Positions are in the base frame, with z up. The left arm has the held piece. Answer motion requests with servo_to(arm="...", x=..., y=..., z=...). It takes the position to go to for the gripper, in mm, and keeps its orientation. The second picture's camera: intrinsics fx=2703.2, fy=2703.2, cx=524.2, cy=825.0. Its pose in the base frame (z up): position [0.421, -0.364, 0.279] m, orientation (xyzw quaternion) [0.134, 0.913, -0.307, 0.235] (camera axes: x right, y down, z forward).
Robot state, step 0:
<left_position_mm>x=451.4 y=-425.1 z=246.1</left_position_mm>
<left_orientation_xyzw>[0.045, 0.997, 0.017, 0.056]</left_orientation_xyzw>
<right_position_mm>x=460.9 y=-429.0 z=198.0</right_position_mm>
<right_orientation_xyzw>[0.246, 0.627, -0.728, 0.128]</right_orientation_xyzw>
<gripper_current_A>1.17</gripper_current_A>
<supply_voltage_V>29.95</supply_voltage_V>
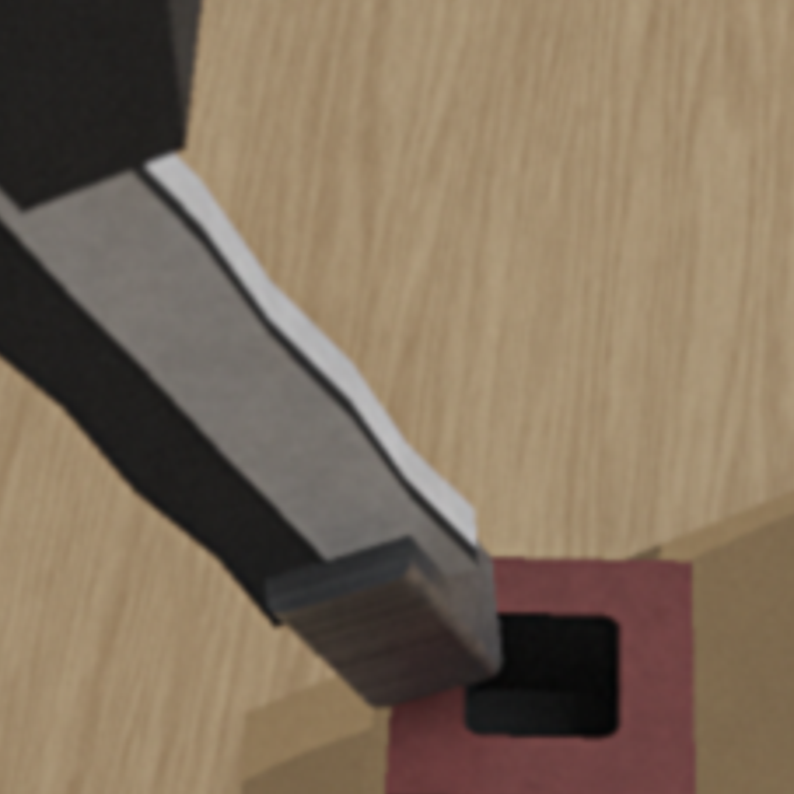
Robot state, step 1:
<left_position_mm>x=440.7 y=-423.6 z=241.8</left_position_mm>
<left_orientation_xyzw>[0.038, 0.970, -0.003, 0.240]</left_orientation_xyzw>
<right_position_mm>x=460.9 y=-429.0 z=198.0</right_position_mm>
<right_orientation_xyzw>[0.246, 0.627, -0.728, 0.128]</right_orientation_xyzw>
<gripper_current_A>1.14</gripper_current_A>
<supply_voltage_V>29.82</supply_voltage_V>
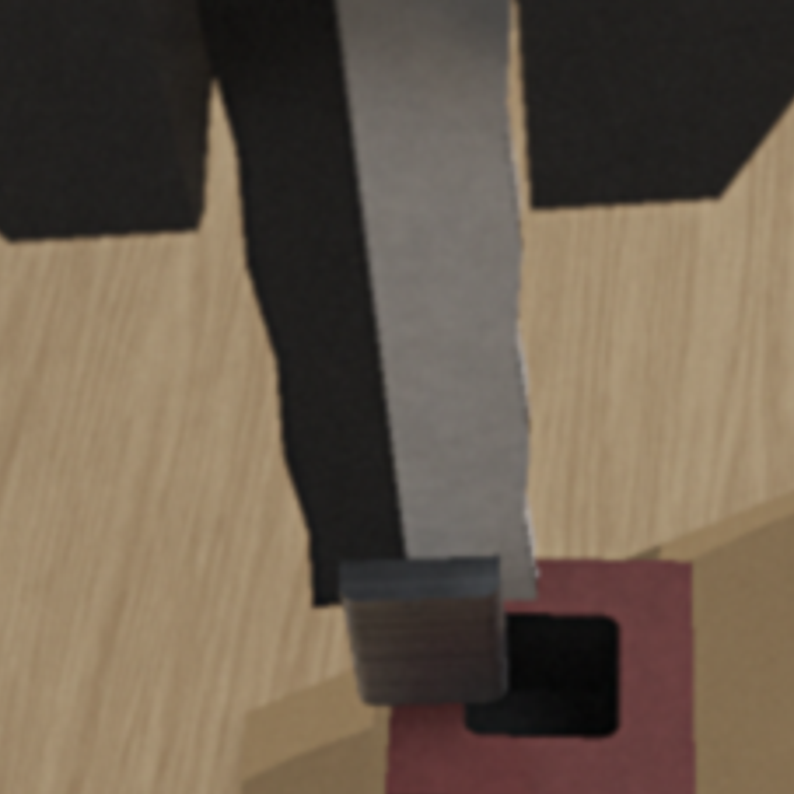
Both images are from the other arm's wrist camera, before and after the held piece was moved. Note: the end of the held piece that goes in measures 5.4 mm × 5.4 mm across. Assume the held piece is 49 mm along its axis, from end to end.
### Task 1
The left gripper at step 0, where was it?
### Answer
x=451.4 y=-425.1 z=246.1
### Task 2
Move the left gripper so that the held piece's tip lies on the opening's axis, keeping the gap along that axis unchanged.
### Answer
servo_to(arm="left", x=437.3, y=-422.4, z=239.7)
